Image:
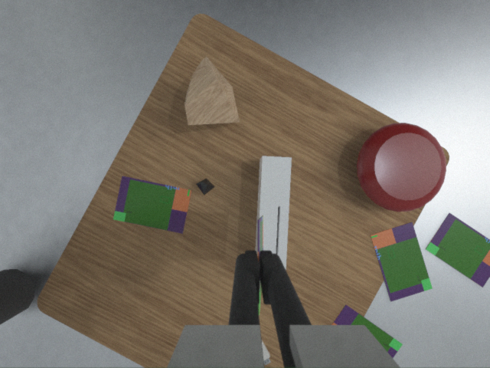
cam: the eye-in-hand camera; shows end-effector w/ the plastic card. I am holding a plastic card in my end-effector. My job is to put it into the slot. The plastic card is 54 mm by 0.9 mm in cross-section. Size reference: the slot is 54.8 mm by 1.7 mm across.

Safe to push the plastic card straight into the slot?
No. Tilt the plastic card's tail end 7 degrees to the right and 6 degrees toward the bottom of the picture, pivoting on its leading end. Turn it 3 degrees clockwise, as seen from its tail end. Move the plastic card 18.2 mm to the right and 5.7 mm toward the top of the picture. Then slide it straight in.
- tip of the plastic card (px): [262, 244]
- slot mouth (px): [277, 232]
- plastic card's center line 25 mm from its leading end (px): [261, 248]
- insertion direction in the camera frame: [-0.01, 0.00, 1.00]
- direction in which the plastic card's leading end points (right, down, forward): [0.11, 0.11, 0.99]
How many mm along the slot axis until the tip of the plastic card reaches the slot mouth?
Unclear when looking along the axis: roughly 4 to 30 mm. A side view would help.
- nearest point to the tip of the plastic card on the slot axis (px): [282, 238]
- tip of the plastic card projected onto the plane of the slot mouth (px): [260, 237]
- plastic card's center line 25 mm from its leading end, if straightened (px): [265, 252]
